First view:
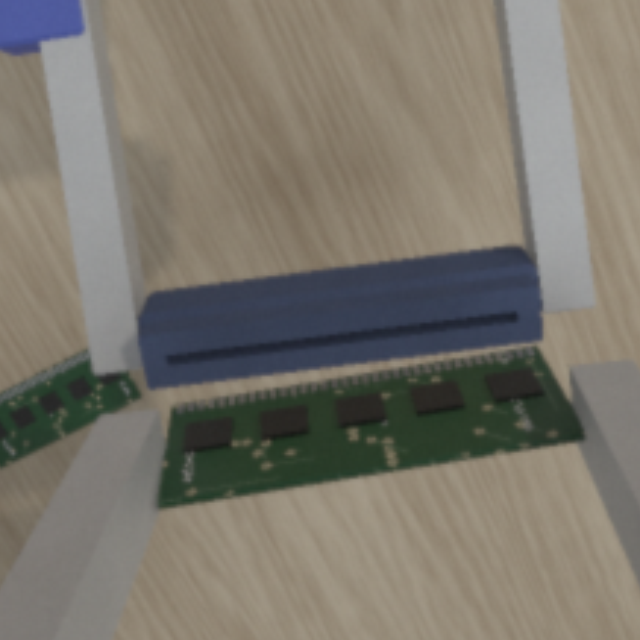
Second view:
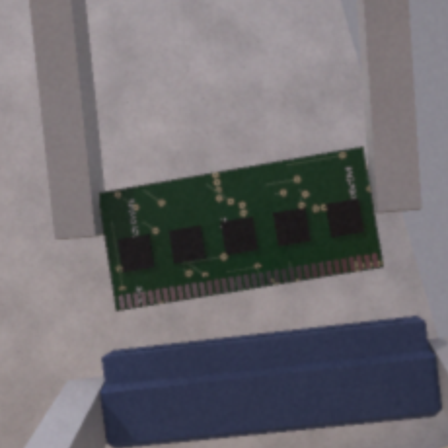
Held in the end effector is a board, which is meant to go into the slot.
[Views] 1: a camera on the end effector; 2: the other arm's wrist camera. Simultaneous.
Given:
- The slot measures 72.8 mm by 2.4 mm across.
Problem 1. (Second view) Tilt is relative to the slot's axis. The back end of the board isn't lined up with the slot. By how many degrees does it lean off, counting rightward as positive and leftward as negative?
-2°

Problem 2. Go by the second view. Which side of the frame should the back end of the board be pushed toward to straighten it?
Right

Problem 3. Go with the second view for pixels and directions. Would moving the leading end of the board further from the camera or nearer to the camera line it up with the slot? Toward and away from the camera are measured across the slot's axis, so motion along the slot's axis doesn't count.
Nearer

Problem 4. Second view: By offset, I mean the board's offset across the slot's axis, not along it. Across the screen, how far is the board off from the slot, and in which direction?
1.8 mm to the left

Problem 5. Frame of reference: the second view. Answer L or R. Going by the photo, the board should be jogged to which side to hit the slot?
R

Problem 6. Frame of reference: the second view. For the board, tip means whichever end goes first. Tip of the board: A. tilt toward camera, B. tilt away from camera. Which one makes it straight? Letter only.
B
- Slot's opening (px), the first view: (340, 339)
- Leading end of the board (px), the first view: (354, 378)
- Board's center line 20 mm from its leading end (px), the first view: (364, 432)
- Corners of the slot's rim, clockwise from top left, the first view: (168, 355), (513, 311), (514, 322), (170, 365)
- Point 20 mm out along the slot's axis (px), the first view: (343, 382)
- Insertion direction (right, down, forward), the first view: [0.00, -0.31, 0.95]
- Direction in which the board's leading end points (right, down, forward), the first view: [-0.05, -0.36, 0.93]
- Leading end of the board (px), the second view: (248, 289)
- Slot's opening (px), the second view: (261, 336)
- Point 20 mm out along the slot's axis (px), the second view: (251, 260)
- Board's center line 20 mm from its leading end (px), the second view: (236, 215)
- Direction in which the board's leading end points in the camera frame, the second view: [0.16, 0.99, -0.03]
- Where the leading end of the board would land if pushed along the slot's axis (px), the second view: (254, 335)
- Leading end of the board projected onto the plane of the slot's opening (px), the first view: (352, 352)
